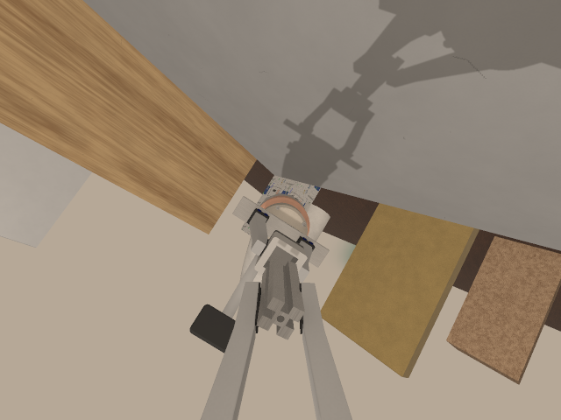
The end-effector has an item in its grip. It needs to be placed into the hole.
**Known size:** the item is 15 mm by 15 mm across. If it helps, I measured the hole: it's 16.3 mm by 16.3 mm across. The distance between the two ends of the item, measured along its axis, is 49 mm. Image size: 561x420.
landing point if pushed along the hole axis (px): (279, 264)
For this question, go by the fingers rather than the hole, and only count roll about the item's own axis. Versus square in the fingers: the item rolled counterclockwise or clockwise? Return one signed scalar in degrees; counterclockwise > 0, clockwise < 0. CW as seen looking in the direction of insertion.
-27
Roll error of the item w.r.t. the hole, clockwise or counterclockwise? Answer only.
counterclockwise
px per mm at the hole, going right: 1.6
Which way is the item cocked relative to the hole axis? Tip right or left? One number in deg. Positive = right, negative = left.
-1
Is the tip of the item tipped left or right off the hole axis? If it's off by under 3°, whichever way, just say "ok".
ok
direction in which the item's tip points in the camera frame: [-0.01, -0.21, 0.98]
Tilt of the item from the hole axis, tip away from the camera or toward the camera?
toward
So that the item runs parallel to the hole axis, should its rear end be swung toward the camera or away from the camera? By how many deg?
toward, 7°
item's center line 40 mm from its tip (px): (280, 306)
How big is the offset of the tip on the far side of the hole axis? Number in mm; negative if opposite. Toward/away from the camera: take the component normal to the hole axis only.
0.7
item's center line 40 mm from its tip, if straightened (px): (278, 296)
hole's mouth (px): (280, 263)
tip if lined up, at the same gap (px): (280, 268)
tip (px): (279, 269)
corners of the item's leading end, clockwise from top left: (274, 253), (296, 264), (284, 285), (262, 274)
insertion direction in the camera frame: [0.01, -0.09, 1.00]
